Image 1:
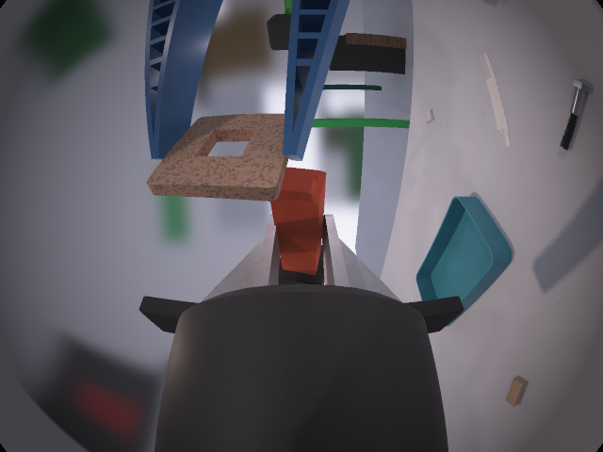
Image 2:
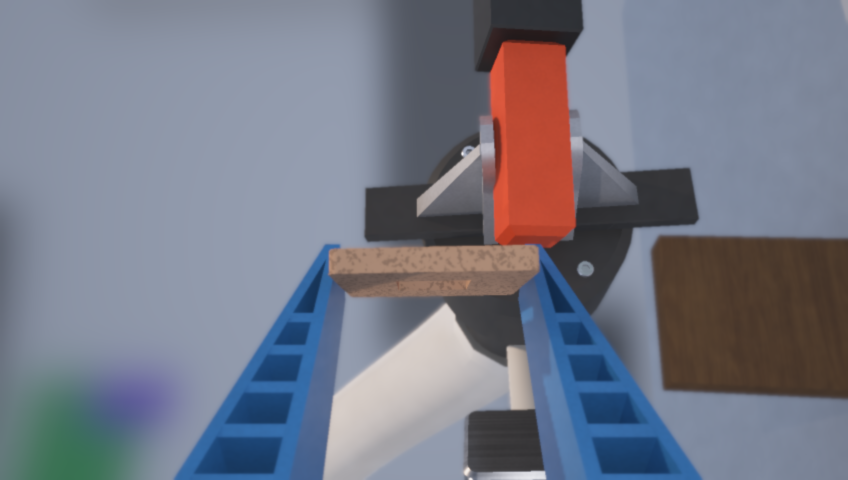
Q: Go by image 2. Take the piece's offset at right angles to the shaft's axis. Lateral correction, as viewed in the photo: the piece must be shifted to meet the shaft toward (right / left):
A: Right

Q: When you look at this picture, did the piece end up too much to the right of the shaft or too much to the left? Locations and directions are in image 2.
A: left

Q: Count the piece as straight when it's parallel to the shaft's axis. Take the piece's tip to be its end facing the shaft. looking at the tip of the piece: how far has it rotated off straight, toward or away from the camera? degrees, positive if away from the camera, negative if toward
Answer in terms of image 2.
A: -2.1°

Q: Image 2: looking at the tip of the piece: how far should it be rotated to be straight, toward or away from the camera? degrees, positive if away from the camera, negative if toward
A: +2.1°

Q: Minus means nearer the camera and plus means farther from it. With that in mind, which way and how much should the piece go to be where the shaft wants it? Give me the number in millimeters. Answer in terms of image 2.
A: +7.2 mm
